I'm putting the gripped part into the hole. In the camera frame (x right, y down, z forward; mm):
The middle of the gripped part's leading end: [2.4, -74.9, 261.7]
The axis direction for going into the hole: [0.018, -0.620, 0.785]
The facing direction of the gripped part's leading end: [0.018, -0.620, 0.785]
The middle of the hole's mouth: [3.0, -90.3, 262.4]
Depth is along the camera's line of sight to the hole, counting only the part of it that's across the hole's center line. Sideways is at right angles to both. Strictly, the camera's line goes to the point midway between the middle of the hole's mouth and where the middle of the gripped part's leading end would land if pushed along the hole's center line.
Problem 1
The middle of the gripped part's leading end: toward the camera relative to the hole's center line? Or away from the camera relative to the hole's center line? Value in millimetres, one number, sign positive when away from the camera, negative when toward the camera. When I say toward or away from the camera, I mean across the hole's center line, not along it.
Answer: 11.7
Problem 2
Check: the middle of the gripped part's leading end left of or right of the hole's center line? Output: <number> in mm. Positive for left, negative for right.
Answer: 0.3
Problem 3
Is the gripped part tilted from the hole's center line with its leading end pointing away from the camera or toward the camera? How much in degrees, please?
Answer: 0 degrees
